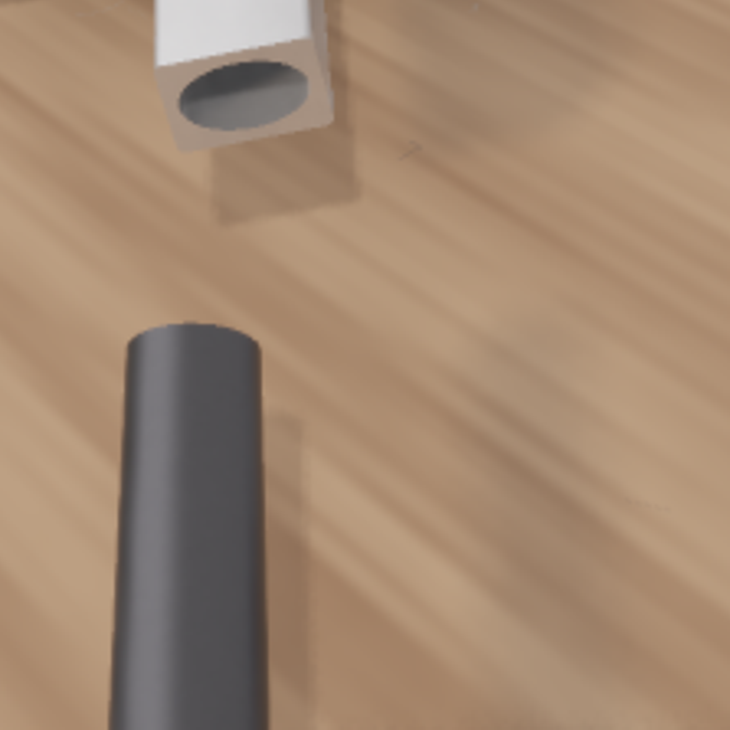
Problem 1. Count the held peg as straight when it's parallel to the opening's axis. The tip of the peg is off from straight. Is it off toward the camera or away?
toward
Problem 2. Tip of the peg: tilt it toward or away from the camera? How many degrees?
Away, 2°
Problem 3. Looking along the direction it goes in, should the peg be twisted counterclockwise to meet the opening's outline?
Yes.
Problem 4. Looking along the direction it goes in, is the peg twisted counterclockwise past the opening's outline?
No.
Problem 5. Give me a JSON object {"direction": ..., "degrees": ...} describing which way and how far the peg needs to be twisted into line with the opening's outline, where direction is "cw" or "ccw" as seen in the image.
{"direction": "ccw", "degrees": 14}
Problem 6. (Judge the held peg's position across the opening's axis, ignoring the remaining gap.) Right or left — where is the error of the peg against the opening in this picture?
Left
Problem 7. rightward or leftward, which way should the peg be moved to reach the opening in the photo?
rightward
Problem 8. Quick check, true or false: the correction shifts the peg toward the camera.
True
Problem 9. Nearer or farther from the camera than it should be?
farther
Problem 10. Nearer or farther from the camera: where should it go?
nearer
